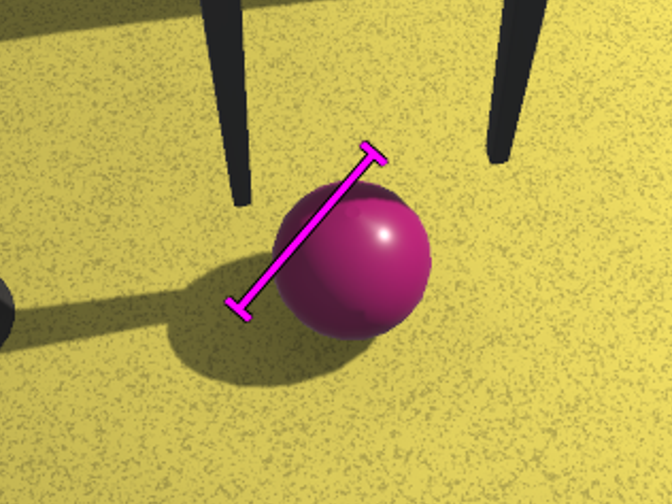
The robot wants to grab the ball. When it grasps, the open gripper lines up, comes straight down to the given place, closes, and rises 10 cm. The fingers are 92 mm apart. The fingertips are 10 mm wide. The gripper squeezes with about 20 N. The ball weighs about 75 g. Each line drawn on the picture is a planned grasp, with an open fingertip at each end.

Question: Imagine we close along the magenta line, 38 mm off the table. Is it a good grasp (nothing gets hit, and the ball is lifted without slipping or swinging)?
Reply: No
